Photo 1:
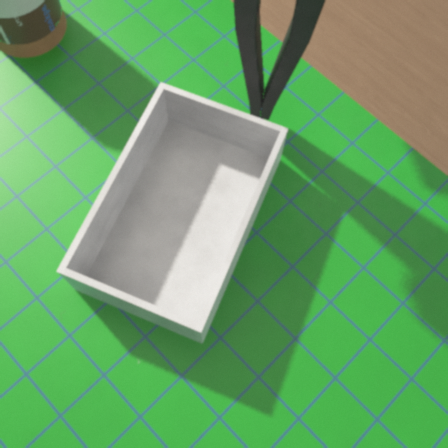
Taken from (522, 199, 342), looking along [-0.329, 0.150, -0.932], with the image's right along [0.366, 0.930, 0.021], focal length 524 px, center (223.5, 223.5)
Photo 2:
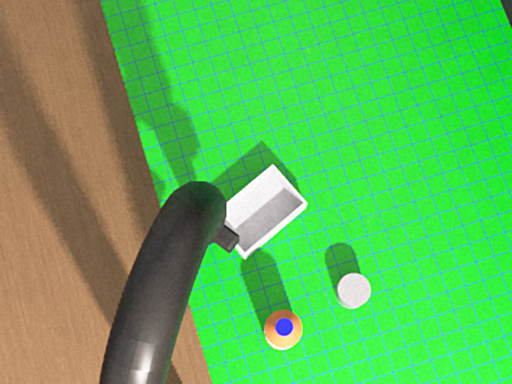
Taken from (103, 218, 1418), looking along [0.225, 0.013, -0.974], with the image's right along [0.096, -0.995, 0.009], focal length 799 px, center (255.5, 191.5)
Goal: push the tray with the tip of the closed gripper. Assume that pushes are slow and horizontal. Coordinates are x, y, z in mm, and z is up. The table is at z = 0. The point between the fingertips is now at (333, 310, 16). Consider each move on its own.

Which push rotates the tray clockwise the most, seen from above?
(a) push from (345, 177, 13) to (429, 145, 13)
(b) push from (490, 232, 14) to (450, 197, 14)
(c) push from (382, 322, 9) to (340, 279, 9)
(b)

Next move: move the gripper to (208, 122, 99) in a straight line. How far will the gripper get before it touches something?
All the way

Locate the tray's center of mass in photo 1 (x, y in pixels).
(181, 212)
